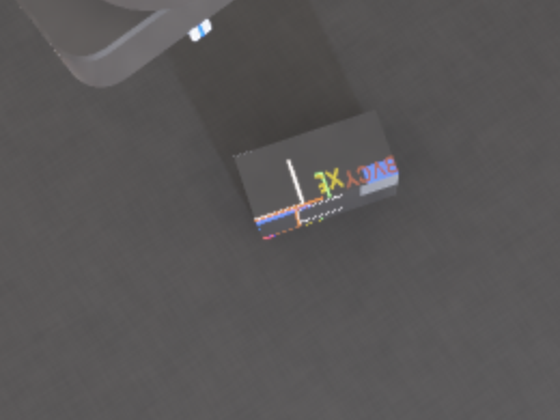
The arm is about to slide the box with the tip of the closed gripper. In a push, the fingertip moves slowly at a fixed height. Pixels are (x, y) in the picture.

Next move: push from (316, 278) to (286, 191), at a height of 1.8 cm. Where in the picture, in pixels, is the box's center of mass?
(317, 176)

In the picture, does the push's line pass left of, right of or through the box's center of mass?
Left of it

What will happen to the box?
It slides, and turns clockwise by about 30° (seen from above).
